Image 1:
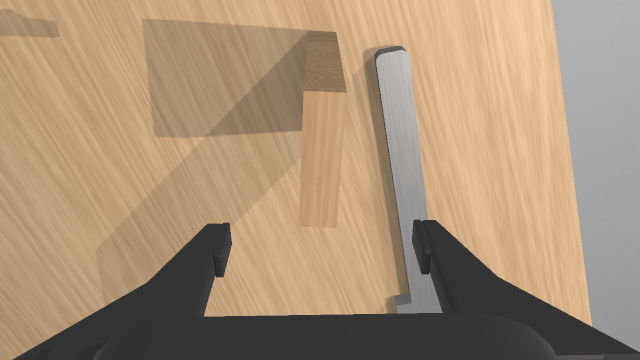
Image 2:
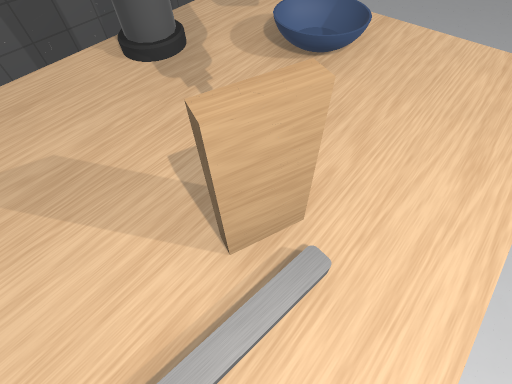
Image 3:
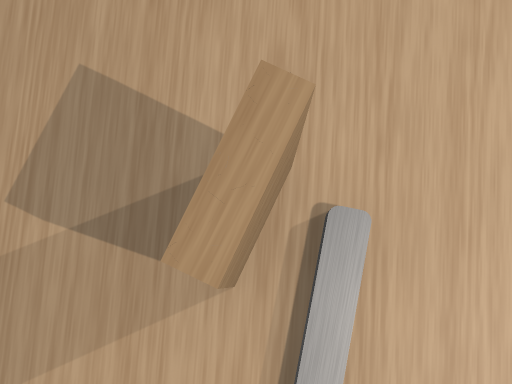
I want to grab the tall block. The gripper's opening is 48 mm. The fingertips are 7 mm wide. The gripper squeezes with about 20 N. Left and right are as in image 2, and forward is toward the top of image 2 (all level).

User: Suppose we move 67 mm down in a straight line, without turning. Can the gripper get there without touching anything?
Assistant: Yes.
